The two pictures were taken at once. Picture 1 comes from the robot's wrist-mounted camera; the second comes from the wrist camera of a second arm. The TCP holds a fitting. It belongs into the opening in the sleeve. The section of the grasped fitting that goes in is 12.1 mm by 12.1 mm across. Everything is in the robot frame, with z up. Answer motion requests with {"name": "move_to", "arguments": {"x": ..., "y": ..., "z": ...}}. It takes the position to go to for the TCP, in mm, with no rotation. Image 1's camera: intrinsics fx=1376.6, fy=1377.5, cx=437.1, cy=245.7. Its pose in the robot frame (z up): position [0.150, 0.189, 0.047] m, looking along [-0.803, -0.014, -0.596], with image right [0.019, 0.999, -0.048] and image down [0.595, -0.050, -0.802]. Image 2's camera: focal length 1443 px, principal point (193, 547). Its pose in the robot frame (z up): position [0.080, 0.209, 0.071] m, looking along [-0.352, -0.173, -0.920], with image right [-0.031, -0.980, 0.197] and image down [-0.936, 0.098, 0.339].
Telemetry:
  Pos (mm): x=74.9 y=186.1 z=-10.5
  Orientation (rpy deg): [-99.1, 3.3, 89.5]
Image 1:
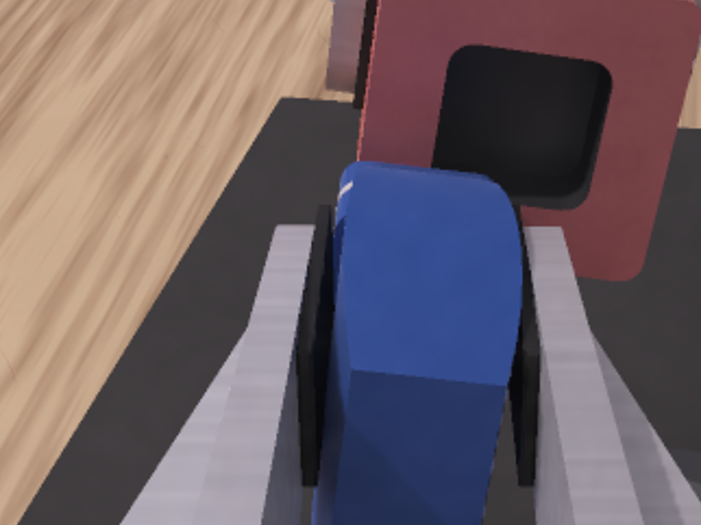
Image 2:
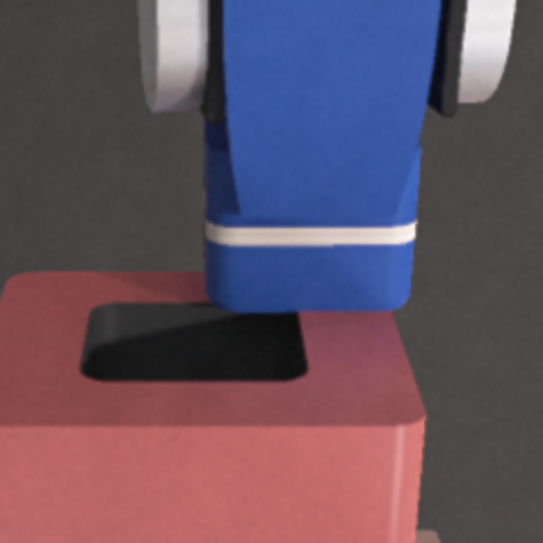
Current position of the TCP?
x=74.9 y=186.1 z=-10.5
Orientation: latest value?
[-99.1, 3.3, 89.5]
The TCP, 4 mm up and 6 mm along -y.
{"name": "move_to", "arguments": {"x": 74.9, "y": 180.1, "z": -6.5}}
